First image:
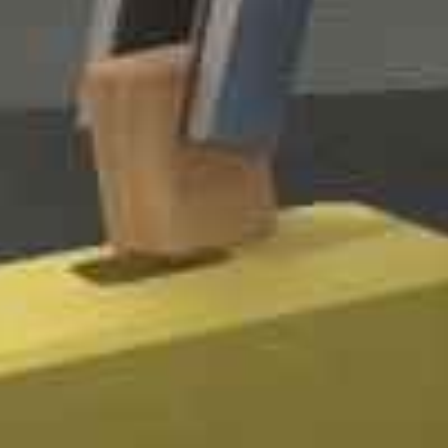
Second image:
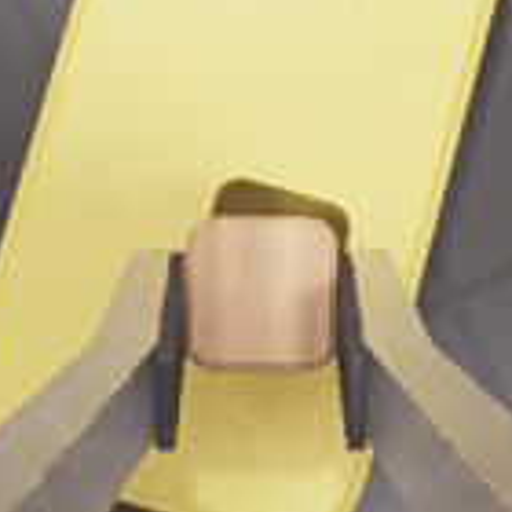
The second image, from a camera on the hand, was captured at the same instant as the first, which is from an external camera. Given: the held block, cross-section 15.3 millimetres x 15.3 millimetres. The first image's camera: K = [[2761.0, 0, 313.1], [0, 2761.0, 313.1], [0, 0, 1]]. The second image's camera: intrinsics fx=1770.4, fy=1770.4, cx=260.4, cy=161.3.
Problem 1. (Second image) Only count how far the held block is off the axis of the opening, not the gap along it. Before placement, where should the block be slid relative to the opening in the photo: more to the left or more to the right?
It should be slid more to the right.
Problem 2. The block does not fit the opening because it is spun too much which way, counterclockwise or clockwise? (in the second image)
counterclockwise
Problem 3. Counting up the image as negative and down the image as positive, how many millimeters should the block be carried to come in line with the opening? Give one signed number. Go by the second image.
-5 mm
